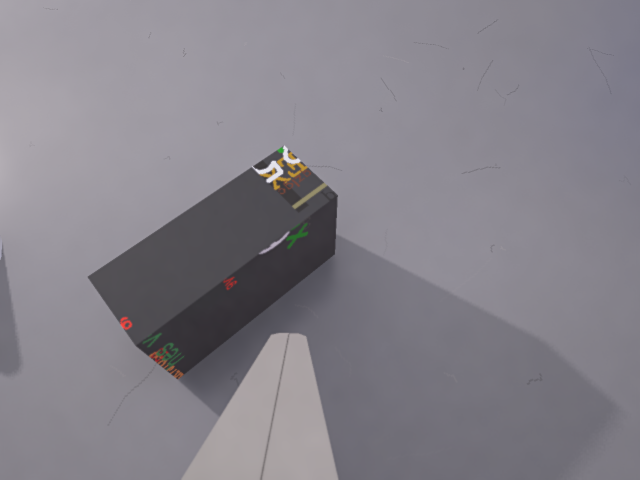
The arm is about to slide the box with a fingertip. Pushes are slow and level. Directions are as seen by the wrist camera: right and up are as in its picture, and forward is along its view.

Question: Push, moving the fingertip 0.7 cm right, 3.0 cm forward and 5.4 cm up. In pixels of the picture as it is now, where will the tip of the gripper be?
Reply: [318, 148]

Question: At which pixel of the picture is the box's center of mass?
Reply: [230, 263]

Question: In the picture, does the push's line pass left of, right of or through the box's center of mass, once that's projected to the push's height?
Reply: Right of it

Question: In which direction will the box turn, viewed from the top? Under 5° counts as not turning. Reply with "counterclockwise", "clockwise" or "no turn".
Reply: counterclockwise
